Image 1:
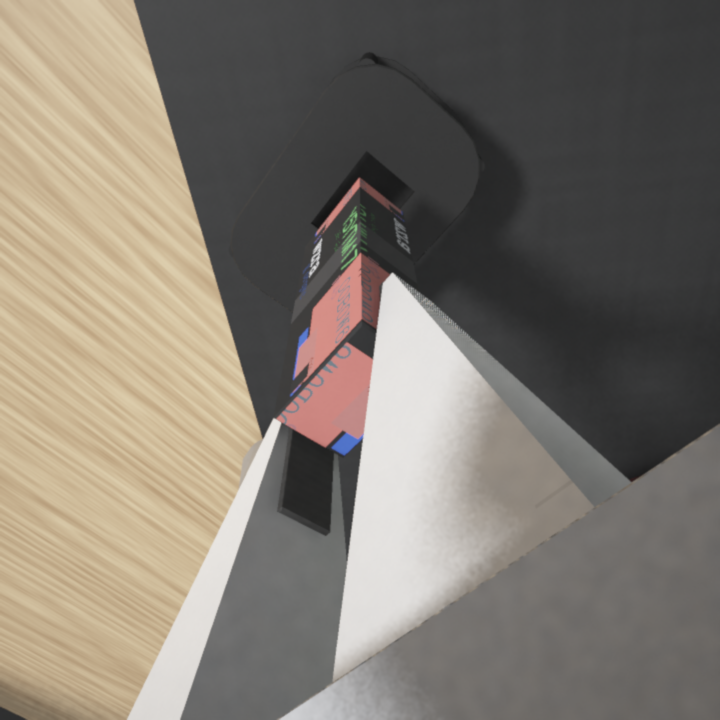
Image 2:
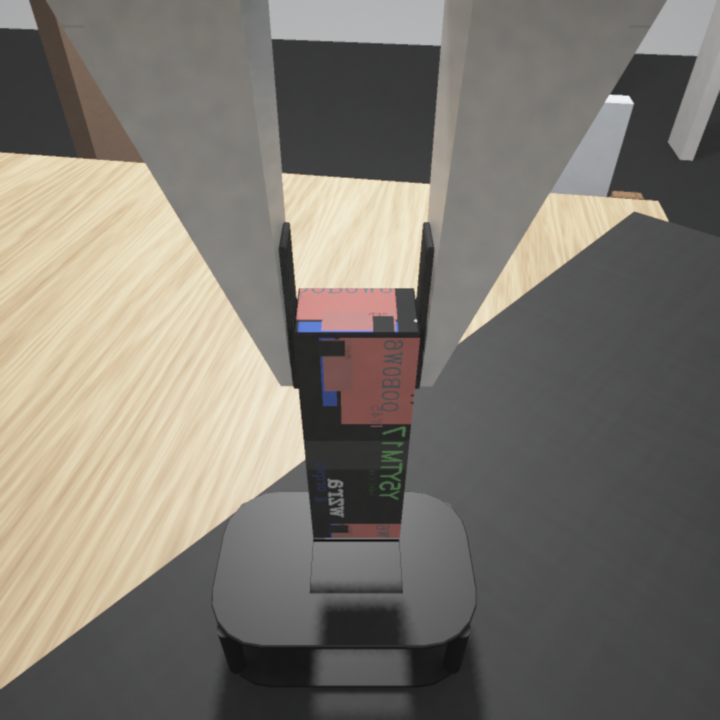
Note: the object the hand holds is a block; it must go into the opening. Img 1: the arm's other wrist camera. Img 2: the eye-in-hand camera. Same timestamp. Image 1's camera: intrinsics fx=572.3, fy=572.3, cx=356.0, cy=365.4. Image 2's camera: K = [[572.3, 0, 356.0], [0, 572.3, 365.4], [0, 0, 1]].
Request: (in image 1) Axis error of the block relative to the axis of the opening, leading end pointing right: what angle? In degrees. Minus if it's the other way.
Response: -3

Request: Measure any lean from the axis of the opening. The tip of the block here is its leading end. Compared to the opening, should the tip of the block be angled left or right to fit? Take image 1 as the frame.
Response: Right.
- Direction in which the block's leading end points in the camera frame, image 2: [0.00, 0.73, 0.69]
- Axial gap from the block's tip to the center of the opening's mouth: 21 mm

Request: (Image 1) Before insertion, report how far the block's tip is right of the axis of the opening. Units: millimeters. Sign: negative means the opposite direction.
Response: -1

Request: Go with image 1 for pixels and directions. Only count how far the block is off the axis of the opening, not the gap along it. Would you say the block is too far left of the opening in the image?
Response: Yes
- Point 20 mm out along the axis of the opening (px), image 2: [356, 523]
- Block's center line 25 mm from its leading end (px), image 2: [356, 456]
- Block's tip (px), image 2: [356, 515]
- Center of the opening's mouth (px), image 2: [356, 565]
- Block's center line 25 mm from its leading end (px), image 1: [353, 273]

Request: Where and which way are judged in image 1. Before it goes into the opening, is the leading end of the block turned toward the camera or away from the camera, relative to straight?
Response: toward
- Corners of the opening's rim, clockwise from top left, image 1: [366, 150], [414, 191], [357, 259], [310, 223]
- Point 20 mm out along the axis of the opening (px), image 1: [358, 231]
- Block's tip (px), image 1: [353, 229]
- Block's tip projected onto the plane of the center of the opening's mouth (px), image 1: [357, 204]
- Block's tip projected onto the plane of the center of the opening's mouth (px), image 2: [356, 559]

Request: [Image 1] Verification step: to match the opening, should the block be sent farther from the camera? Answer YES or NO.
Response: YES
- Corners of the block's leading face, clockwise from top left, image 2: [315, 493], [397, 493], [399, 538], [313, 538]
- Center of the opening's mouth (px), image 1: [361, 207]
